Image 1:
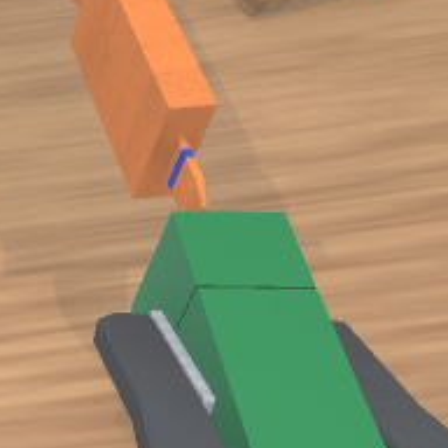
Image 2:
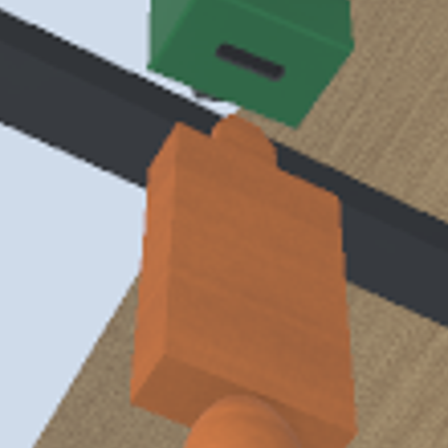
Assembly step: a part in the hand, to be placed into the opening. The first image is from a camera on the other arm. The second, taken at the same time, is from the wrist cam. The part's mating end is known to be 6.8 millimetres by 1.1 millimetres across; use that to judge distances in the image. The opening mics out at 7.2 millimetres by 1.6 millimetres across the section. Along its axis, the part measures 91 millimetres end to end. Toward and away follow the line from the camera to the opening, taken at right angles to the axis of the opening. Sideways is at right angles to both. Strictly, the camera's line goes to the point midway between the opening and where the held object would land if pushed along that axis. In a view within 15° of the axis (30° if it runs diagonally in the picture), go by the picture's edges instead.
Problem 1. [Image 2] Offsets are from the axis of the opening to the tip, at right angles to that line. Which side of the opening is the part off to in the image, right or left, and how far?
Left, 0.8 mm
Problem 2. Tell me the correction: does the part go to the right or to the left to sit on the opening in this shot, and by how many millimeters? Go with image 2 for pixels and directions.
To the right, 0.8 millimeters
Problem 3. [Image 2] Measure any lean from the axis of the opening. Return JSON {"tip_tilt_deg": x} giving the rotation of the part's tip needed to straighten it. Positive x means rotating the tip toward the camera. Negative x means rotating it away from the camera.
{"tip_tilt_deg": 8}
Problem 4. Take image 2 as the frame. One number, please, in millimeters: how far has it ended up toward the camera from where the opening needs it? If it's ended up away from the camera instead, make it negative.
-1.5 mm
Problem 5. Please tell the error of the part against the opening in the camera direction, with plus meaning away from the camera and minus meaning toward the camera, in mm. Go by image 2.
+1.5 mm
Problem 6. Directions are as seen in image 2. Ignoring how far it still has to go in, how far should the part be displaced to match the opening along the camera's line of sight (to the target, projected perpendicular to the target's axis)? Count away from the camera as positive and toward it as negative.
-1.5 mm
